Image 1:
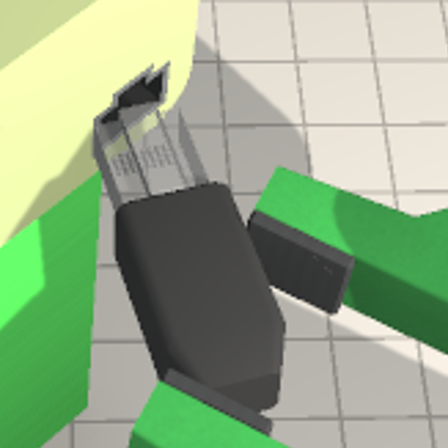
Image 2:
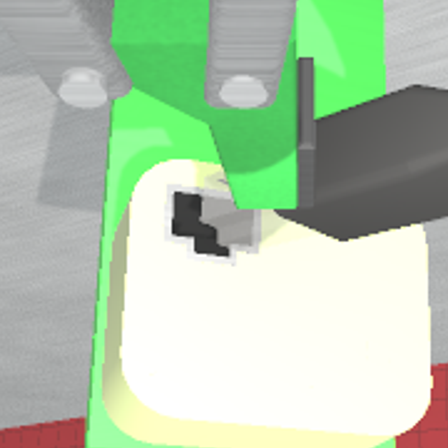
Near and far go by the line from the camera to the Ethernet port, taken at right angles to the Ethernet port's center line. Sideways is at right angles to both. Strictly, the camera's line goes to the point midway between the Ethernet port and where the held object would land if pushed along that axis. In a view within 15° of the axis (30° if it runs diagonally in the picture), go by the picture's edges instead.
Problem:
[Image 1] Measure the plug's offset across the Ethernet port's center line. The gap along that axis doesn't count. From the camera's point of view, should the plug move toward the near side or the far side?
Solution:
Toward the far side.
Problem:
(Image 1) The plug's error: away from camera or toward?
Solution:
Toward the camera.
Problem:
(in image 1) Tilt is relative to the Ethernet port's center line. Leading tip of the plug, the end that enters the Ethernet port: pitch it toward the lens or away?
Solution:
Toward the lens
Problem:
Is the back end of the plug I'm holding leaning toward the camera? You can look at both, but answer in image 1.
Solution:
Yes.
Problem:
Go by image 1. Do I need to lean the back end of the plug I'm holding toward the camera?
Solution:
No.
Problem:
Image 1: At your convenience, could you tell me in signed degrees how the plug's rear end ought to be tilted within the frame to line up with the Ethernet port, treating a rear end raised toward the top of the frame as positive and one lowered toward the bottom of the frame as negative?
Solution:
+22°
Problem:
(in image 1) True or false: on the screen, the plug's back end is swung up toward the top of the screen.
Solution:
False
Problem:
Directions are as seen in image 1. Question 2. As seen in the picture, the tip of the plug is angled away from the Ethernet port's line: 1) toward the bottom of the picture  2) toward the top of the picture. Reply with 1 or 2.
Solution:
2
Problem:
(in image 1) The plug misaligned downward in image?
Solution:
Yes
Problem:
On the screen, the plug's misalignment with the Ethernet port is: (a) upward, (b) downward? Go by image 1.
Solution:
(b) downward
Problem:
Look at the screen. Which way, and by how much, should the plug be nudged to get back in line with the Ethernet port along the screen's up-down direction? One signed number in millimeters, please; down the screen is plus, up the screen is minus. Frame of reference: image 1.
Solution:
-1.7 mm
